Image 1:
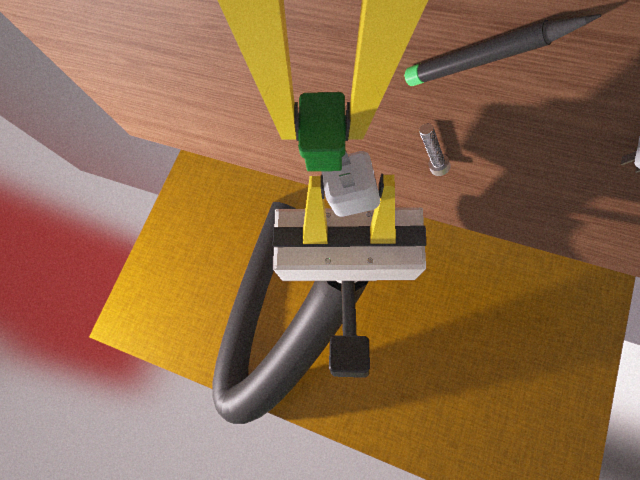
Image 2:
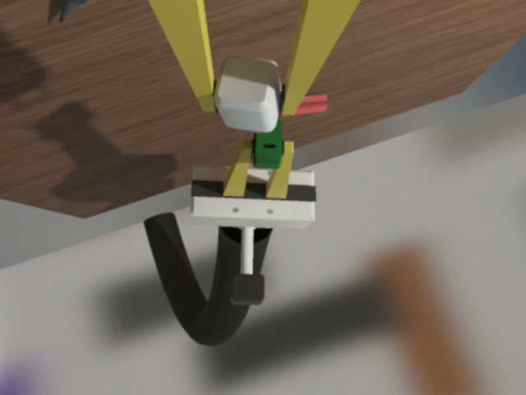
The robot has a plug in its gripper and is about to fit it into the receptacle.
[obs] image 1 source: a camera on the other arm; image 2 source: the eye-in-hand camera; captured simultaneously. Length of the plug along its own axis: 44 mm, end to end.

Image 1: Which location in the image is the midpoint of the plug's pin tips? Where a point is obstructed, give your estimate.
(342, 163)
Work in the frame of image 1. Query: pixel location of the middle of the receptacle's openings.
(324, 147)
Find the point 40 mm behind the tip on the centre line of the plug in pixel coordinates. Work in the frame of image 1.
(354, 191)
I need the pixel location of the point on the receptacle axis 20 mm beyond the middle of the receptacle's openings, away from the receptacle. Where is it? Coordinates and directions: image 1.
(325, 165)
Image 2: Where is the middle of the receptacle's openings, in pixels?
(269, 136)
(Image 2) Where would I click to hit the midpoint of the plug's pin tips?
(257, 121)
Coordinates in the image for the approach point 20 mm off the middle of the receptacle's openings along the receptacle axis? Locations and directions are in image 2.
(272, 122)
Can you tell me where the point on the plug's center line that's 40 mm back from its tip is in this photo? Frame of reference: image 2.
(246, 84)
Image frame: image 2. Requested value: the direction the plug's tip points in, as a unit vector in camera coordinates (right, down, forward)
[0.12, 0.24, 0.96]
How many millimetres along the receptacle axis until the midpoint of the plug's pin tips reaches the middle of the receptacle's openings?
19.0 mm
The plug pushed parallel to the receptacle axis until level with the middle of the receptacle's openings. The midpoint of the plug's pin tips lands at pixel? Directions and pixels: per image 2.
(256, 135)
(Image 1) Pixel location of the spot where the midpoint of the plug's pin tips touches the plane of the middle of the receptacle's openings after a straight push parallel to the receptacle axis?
(342, 146)
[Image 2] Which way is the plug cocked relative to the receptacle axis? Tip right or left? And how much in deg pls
right, 10 degrees
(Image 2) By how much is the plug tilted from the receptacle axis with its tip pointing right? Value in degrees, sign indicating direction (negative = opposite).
10
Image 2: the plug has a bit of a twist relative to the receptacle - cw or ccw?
cw
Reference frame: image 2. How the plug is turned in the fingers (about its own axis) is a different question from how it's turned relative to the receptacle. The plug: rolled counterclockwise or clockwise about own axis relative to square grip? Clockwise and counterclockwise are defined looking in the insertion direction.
clockwise
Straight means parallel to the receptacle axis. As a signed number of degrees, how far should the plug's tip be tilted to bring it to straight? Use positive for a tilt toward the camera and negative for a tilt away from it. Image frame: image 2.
+2°
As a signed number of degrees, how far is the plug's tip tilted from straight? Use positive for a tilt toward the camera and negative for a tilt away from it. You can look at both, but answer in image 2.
-2°
